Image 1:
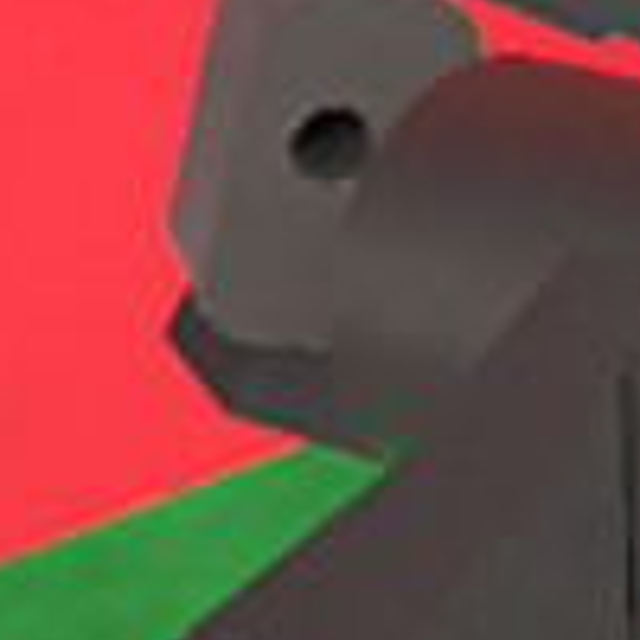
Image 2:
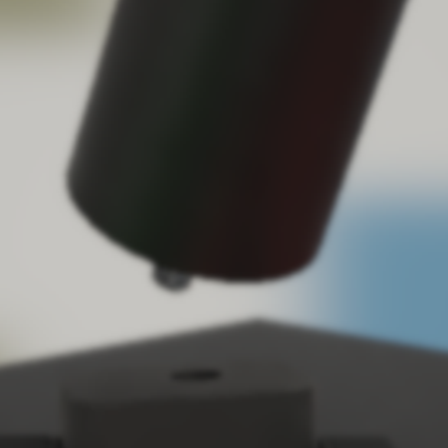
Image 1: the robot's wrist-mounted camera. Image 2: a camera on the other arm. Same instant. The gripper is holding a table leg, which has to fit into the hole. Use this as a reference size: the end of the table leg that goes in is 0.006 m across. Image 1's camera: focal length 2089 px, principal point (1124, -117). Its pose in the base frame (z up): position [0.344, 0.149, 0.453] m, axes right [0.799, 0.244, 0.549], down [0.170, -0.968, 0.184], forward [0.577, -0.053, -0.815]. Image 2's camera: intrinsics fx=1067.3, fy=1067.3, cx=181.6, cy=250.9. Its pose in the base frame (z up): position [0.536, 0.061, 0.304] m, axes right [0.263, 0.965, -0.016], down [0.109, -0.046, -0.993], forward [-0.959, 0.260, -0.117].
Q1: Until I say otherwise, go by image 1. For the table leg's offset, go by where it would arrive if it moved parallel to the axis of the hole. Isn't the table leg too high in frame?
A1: No
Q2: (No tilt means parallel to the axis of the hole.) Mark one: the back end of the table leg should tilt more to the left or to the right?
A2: left
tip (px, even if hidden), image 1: (371, 234)
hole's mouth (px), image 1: (332, 146)
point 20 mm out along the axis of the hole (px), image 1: (388, 216)
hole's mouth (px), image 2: (195, 374)
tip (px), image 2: (170, 279)
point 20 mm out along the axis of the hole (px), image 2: (192, 228)
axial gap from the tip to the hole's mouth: 13.4 mm
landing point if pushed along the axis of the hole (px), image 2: (172, 378)
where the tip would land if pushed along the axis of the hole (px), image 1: (335, 186)
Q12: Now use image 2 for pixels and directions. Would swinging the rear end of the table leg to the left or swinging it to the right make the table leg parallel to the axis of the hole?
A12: left
